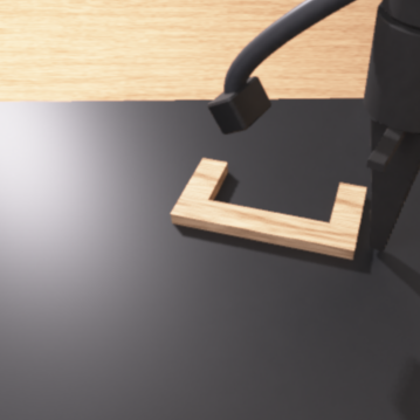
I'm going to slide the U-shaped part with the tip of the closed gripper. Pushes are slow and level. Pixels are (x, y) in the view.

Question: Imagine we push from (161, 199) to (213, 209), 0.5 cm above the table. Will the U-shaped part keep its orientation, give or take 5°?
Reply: Yes.
